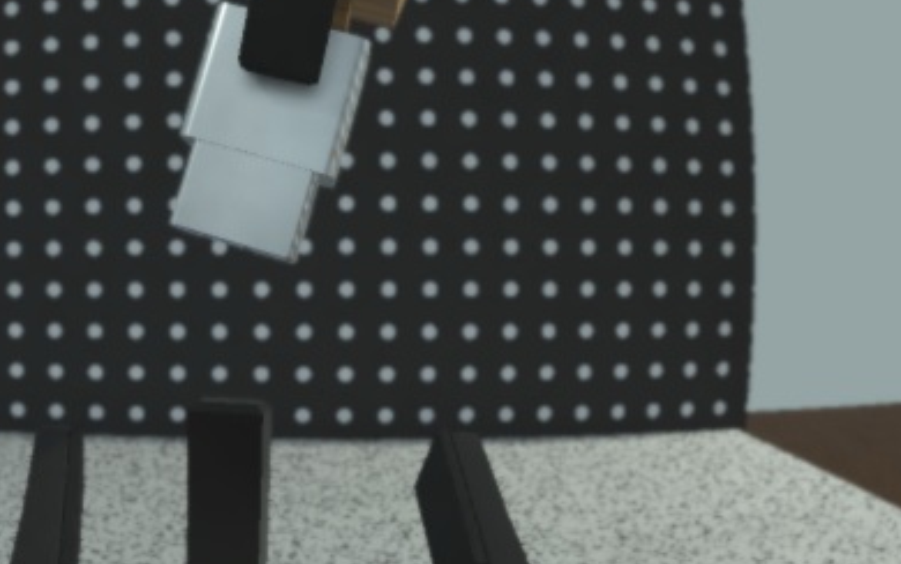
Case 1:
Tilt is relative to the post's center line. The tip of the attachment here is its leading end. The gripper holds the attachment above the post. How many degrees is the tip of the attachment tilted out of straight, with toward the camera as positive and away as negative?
+3°

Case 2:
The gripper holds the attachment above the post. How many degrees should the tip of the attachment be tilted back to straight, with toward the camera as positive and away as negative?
-3°

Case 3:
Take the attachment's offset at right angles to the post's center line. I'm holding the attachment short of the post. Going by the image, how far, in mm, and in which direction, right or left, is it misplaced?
1.0 mm, right

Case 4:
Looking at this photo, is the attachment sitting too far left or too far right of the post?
It's sitting too far right.

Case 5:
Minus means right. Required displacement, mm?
1.0 mm

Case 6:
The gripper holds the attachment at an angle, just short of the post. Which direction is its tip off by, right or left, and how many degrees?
Left, 17 degrees

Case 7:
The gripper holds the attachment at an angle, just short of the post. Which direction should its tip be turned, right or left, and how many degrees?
Right, 17 degrees

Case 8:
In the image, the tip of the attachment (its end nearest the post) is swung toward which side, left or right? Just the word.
left

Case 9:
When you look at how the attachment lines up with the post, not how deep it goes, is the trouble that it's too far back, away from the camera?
No

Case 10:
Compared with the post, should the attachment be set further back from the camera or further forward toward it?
Further back
